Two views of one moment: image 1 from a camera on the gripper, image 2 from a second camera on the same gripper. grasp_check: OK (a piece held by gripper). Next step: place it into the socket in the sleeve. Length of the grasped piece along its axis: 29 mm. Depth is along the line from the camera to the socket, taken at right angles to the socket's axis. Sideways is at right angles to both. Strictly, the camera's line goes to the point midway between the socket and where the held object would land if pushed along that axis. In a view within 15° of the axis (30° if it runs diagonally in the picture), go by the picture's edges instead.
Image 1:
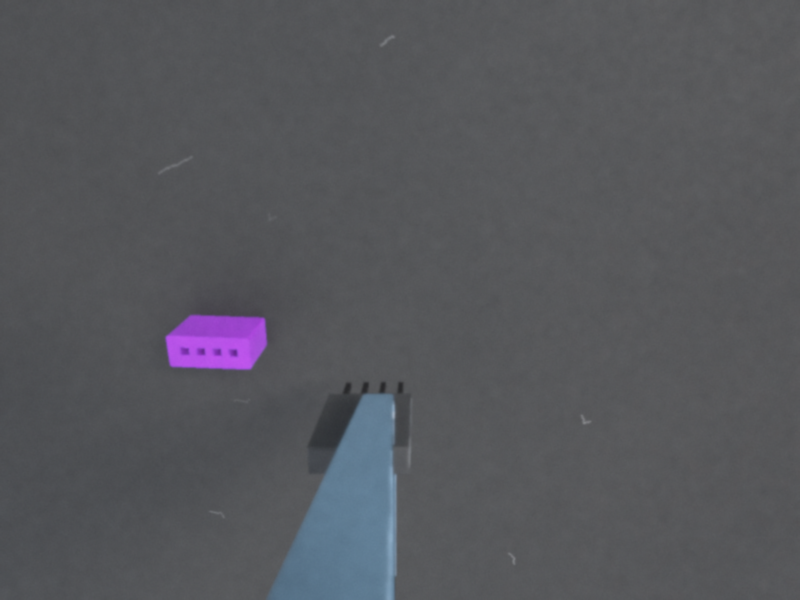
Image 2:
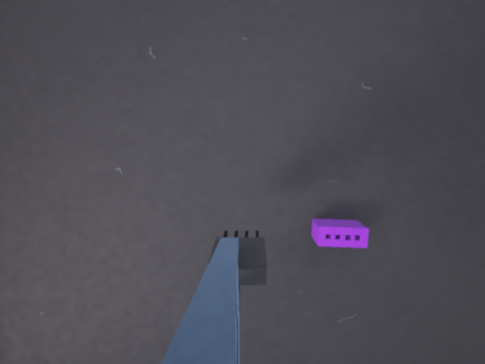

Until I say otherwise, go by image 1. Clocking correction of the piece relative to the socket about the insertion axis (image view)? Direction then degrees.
CW 2.7 deg
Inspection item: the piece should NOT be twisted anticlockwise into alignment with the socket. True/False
True
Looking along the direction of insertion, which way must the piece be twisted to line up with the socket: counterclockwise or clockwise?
clockwise
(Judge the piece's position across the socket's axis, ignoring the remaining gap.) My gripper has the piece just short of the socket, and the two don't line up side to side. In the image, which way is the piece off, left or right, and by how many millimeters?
Right, 33.3 mm
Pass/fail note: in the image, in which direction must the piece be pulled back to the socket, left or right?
Left
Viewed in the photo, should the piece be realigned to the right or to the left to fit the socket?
Left
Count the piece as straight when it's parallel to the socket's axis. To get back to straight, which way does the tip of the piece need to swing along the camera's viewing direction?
Toward the camera
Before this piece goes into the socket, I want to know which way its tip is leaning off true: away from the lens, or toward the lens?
Away from the lens
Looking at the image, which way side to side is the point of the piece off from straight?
Right
